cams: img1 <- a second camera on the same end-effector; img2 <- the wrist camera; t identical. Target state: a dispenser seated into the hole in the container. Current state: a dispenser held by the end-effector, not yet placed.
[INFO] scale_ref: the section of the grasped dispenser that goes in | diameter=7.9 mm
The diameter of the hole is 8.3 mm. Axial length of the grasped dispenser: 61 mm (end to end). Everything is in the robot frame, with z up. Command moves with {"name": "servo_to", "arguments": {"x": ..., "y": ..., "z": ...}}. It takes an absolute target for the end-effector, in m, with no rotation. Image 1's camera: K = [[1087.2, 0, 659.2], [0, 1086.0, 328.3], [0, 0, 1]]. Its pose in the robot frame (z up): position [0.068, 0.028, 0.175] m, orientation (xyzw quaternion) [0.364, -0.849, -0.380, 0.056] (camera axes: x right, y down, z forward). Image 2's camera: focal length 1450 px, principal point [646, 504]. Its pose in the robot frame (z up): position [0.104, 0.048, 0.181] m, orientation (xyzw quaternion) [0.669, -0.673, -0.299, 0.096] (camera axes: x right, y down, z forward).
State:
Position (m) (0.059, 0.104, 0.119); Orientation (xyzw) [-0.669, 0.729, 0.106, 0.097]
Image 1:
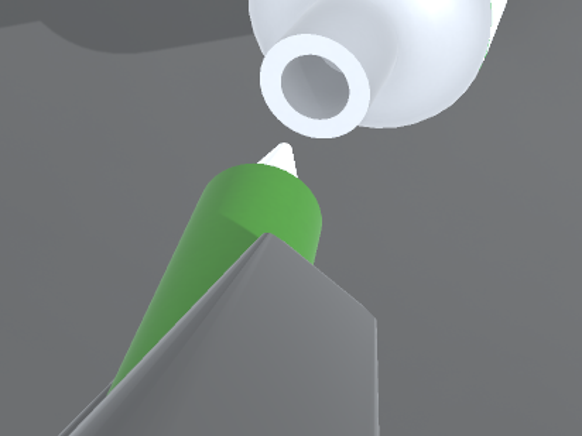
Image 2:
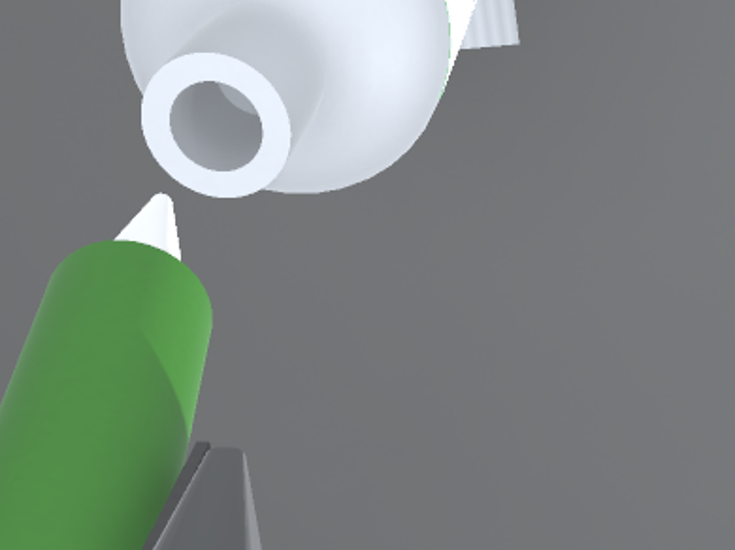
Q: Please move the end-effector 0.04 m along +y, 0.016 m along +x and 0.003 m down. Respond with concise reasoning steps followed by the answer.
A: Now at (0.059, 0.104, 0.119)
Move by (0.016, 0.040, -0.003)
x: 0.059 + 0.016 = 0.075
y: 0.104 + 0.040 = 0.144
z: 0.119 - 0.003 = 0.116
Final answer: {"name": "servo_to", "arguments": {"x": 0.075, "y": 0.144, "z": 0.116}}
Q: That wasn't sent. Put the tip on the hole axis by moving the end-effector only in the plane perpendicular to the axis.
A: {"name": "servo_to", "arguments": {"x": 0.060, "y": 0.103, "z": 0.119}}
